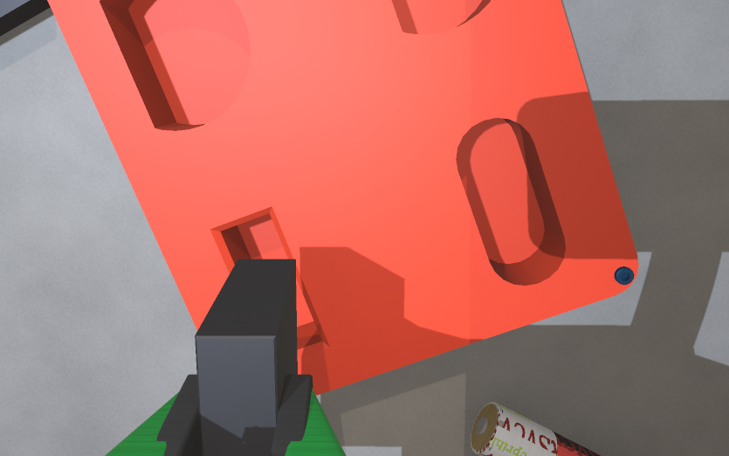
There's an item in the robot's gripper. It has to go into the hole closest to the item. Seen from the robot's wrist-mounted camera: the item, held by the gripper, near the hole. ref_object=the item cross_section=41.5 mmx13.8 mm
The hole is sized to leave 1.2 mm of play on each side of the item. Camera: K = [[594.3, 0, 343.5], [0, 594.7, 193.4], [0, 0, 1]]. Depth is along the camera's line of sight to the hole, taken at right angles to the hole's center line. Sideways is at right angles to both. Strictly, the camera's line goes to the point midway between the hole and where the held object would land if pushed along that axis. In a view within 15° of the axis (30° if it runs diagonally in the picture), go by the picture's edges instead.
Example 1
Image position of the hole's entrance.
(271, 289)
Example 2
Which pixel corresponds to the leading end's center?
(269, 339)
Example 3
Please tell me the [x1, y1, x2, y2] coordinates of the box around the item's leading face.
[238, 258, 298, 415]
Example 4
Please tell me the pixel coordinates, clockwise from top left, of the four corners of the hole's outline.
(218, 233), (268, 214), (321, 344), (273, 360)
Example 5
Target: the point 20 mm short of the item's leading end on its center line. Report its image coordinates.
(257, 380)
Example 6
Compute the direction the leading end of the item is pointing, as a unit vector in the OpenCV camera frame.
[0.00, -0.20, 0.98]
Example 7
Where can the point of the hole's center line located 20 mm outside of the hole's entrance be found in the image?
(260, 315)
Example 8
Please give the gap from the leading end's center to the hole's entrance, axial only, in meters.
0.035 m
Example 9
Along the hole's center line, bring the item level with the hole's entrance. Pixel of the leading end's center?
(286, 289)
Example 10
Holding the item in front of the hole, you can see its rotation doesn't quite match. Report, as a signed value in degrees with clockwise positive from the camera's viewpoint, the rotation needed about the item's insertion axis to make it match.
-21 degrees
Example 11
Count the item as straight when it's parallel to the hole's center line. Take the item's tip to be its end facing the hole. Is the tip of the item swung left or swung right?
It's swung left.
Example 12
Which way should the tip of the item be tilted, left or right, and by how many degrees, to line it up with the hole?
Right, 2 degrees
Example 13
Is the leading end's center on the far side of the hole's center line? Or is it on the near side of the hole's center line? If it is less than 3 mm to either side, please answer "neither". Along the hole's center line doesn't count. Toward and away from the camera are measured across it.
neither
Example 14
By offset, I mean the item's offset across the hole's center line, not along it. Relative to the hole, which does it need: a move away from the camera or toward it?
away
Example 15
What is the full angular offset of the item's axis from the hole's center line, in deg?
2 degrees
